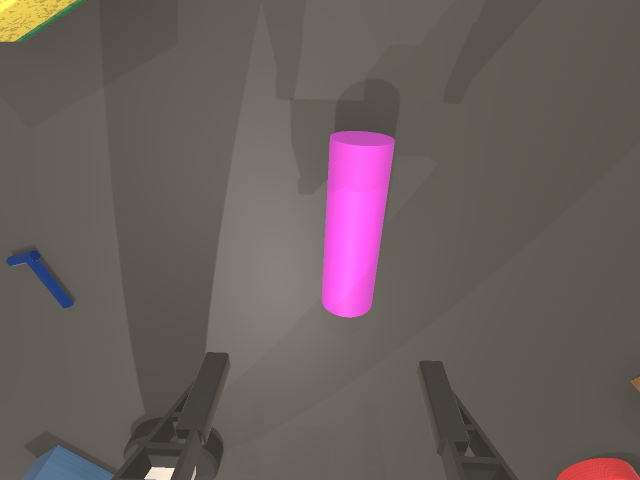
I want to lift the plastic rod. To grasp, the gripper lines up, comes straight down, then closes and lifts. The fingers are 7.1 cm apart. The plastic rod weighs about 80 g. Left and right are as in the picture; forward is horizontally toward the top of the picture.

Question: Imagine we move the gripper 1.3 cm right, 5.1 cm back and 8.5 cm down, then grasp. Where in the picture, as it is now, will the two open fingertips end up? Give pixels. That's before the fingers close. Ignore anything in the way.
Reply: (293, 314) and (400, 318)

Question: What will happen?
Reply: The fingers miss it, and close on air.
